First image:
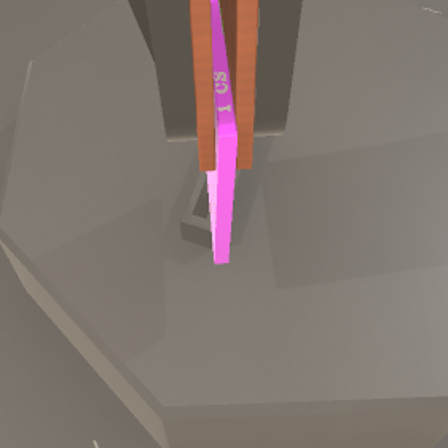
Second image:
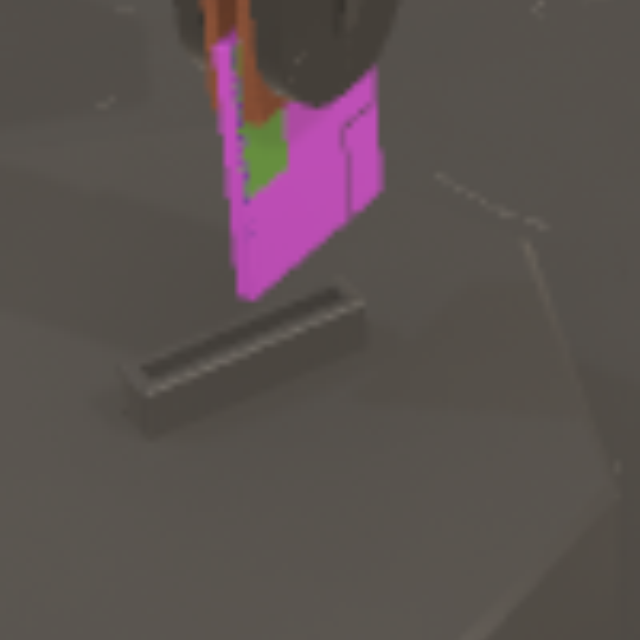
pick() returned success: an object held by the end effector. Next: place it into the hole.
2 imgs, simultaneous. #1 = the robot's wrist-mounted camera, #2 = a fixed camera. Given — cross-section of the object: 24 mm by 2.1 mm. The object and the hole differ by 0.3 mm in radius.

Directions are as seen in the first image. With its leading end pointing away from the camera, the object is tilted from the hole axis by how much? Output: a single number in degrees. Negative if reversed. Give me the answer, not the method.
+1
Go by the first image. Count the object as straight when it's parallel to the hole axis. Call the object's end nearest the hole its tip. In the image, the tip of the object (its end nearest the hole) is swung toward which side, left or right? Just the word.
left
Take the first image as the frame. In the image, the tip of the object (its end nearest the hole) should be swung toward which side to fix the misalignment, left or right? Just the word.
right
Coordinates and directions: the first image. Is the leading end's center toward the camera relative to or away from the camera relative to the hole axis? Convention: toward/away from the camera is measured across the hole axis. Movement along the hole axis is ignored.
Toward
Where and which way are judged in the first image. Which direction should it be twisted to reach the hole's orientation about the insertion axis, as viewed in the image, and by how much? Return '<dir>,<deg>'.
clockwise,22
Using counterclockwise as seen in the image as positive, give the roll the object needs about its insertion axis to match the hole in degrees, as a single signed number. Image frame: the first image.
-22
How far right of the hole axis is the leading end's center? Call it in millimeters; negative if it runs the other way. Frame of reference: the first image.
-1.2
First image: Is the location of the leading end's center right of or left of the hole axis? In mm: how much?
1.2 mm left
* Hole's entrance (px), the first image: (220, 159)
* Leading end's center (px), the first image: (214, 192)
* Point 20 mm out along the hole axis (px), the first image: (219, 86)
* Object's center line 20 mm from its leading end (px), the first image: (217, 116)
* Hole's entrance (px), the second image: (243, 332)
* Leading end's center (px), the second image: (311, 243)
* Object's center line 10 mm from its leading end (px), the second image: (305, 168)
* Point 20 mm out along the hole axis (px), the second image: (232, 185)
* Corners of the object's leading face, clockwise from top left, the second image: (238, 296), (366, 187), (381, 192), (253, 302)
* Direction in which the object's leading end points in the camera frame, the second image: [0.06, 0.87, 0.50]
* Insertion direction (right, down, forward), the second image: [0.05, 0.85, 0.53]
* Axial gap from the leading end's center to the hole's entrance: 6.2 mm
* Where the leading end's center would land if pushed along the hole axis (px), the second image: (314, 287)
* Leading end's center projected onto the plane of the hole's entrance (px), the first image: (215, 211)
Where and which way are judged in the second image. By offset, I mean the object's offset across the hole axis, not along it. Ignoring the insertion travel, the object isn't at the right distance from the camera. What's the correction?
Bring it closer to the camera.
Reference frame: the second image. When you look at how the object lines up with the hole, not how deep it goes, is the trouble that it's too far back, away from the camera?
Yes
